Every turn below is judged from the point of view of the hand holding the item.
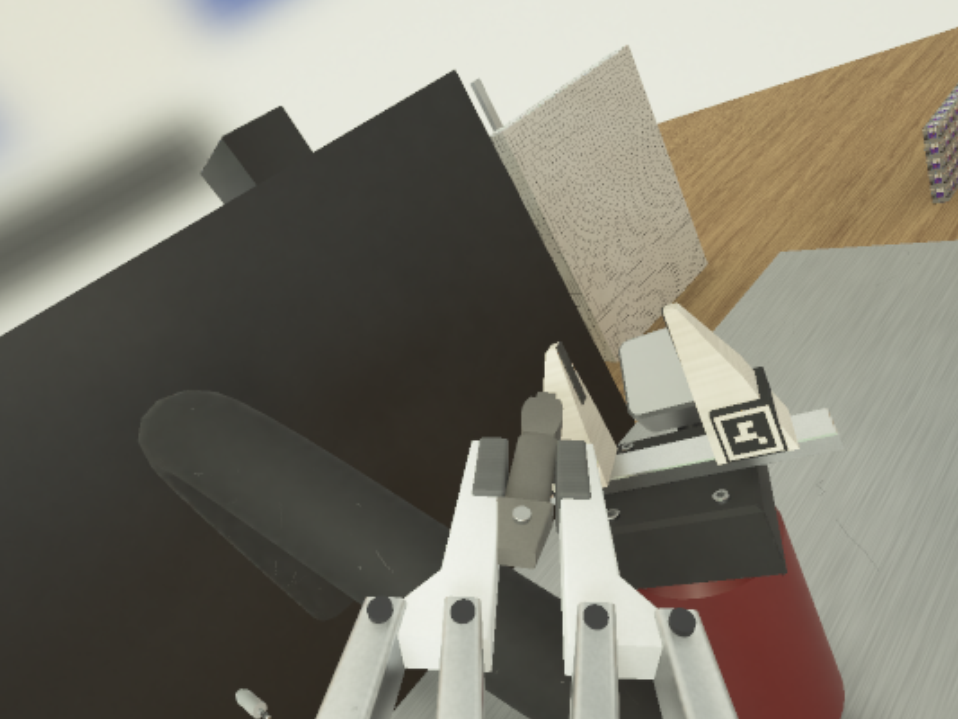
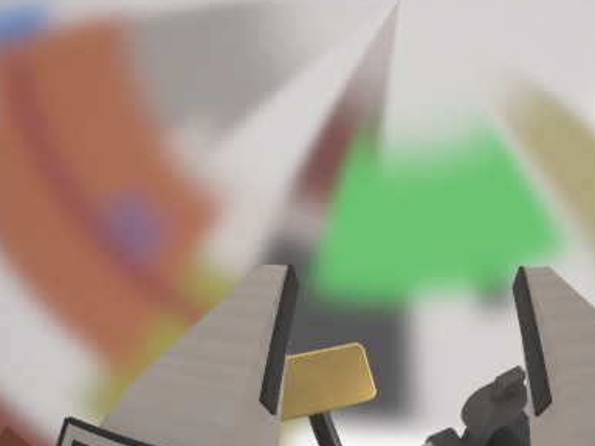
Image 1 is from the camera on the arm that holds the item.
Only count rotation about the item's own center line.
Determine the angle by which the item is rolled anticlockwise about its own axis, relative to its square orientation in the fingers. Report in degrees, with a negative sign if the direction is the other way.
0
